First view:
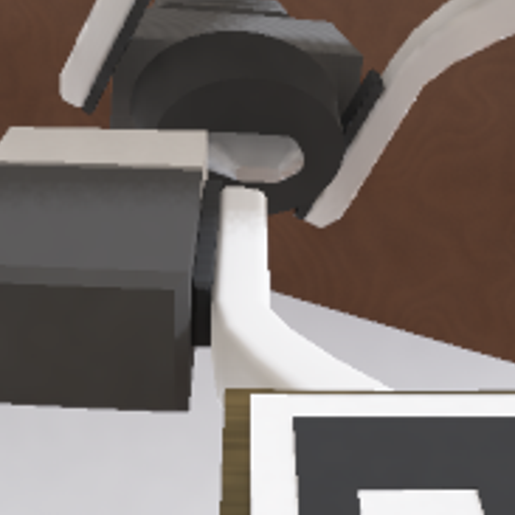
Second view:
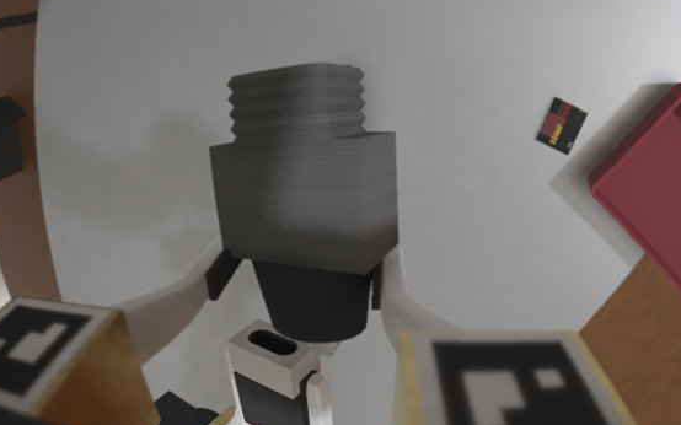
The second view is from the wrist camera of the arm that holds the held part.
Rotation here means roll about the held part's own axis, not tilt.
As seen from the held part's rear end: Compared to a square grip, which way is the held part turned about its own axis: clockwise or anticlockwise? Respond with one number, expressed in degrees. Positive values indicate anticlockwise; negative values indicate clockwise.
-22
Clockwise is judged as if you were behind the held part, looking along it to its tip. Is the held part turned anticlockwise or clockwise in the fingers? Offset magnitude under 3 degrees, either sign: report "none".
Clockwise
